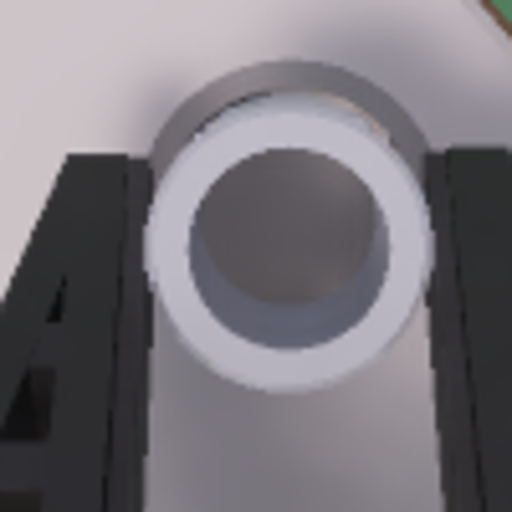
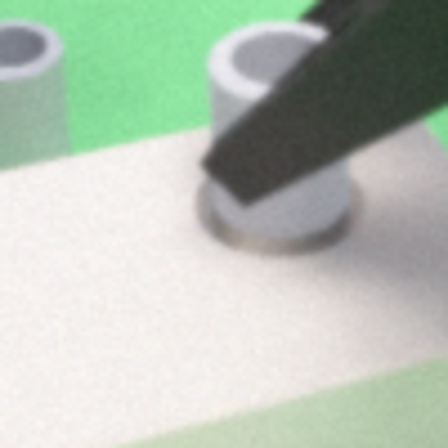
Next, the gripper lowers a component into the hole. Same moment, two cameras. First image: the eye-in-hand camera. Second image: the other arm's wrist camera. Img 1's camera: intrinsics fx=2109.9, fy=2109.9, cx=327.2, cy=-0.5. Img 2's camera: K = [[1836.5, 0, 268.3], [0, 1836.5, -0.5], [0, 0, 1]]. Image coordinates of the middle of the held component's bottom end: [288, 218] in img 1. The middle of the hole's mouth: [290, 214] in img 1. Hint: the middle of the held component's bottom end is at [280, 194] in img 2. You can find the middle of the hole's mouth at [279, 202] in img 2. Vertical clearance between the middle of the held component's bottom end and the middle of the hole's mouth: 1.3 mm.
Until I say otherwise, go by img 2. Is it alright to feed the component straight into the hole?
Yes. It's lined up and straight, so push it straight in.
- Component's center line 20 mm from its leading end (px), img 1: [289, 248]
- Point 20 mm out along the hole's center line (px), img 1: [291, 243]
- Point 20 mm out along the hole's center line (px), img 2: [279, 69]
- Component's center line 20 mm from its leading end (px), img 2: [279, 60]
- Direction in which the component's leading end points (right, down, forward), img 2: [0.01, 0.85, 0.53]
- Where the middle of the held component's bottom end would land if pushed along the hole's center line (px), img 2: [280, 203]
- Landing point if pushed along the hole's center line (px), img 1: [288, 216]
